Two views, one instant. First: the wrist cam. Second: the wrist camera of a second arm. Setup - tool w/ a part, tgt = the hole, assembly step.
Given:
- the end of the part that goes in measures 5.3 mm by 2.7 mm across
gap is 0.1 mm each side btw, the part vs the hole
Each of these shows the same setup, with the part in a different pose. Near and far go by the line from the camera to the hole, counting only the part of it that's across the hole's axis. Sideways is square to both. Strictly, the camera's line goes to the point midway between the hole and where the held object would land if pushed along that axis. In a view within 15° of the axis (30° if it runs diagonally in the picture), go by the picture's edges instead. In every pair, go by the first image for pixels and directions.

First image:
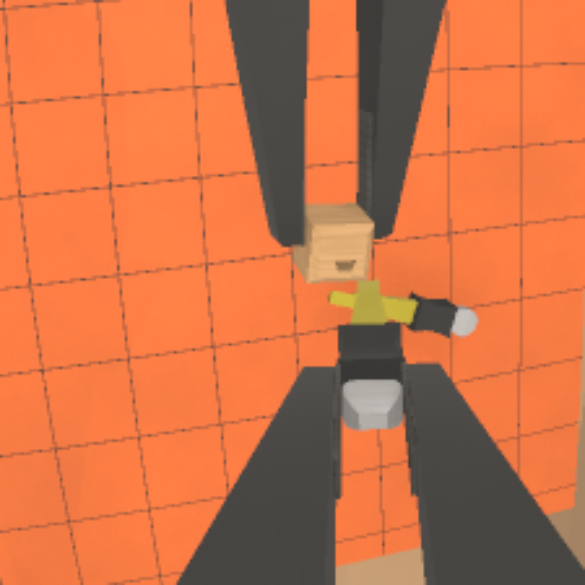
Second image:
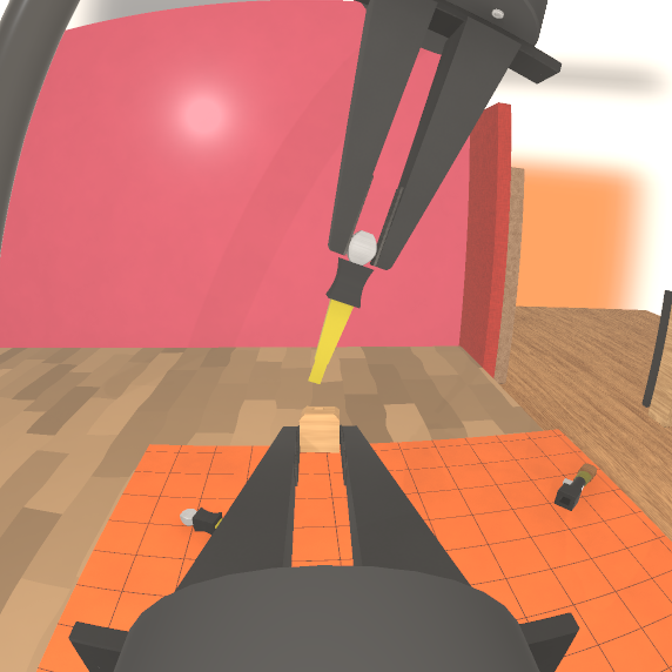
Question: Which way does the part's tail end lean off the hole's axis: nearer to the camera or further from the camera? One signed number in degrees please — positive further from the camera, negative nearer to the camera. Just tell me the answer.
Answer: -15
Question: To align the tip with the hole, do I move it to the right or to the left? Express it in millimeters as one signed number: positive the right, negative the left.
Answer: -2
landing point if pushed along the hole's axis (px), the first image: x=352, y=264
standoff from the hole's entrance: 12 mm

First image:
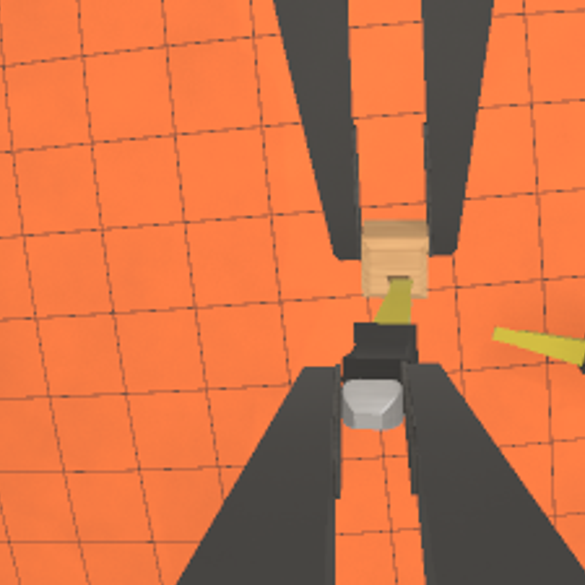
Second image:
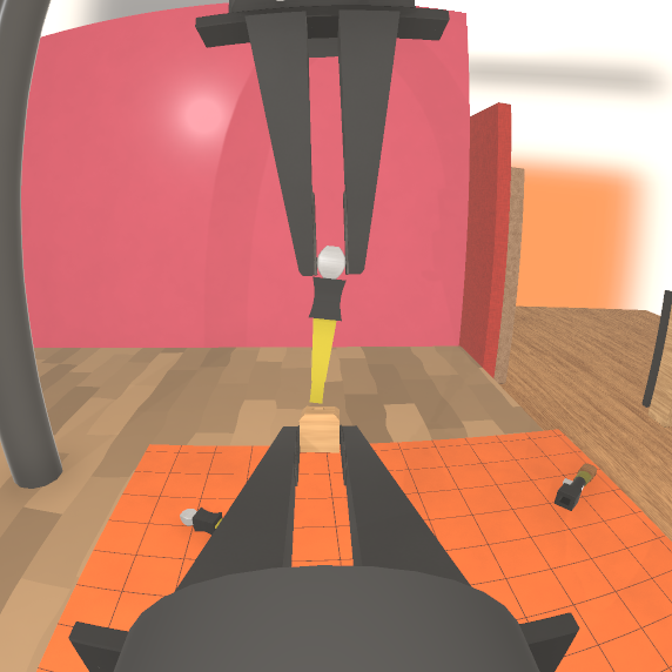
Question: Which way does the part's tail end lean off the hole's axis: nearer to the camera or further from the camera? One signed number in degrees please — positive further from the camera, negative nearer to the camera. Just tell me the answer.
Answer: 0
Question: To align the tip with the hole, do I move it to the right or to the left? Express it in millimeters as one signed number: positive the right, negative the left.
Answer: -1
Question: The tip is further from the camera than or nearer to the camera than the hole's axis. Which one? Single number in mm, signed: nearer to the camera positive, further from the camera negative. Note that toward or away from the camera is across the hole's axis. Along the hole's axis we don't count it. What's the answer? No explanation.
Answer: 0
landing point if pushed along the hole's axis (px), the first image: x=402, y=279
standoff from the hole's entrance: 3 mm

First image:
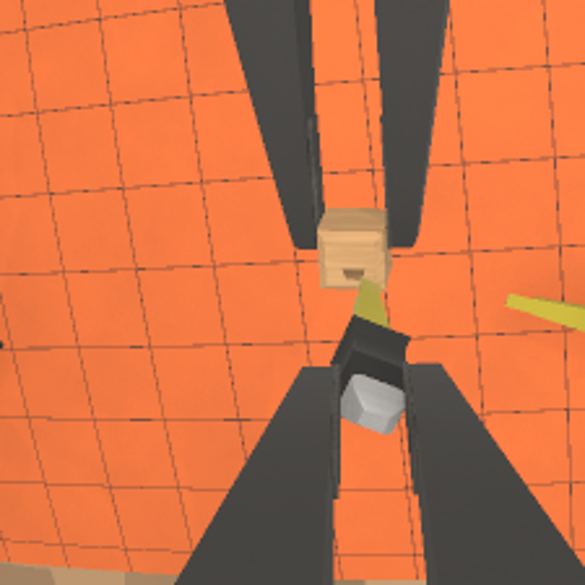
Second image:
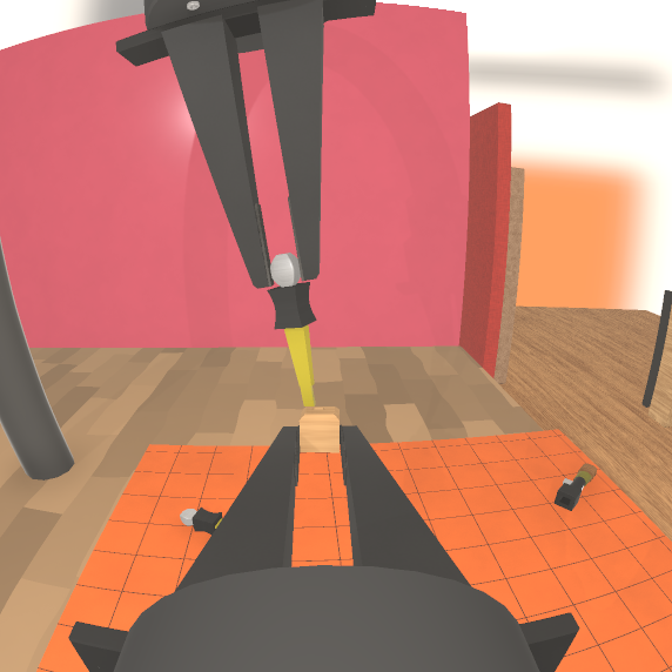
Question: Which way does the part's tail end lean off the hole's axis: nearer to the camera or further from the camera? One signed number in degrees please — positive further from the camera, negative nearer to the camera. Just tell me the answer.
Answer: -8
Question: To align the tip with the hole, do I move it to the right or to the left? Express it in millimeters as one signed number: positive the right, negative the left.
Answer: -4
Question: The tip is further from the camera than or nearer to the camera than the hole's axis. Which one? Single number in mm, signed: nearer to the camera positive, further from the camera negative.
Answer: -1
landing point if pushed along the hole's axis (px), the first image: x=368, y=284
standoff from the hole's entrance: 1 mm

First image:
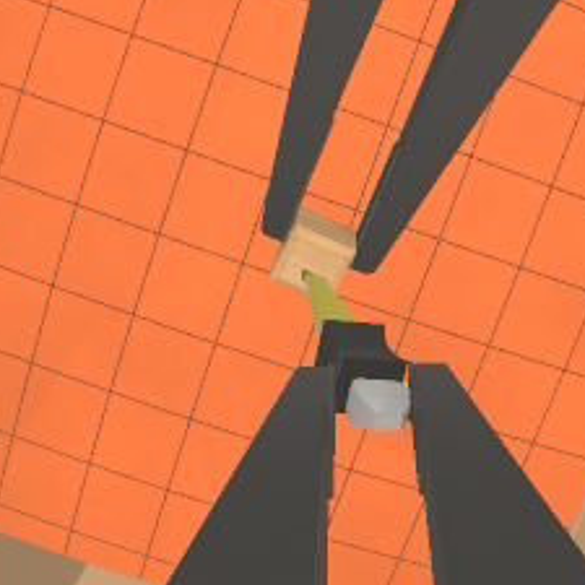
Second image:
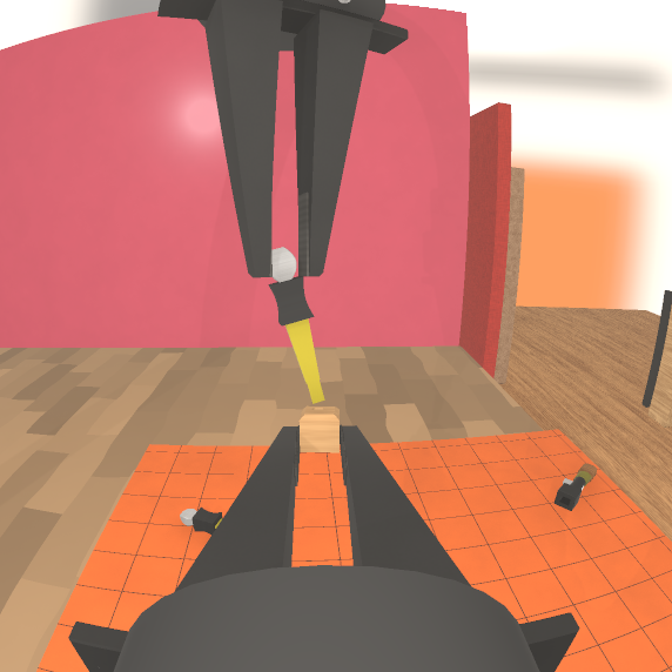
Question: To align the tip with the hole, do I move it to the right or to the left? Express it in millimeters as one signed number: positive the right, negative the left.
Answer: 0
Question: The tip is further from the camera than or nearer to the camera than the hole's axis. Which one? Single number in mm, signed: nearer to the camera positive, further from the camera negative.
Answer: 1
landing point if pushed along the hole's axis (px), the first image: x=313, y=273
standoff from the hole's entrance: 4 mm
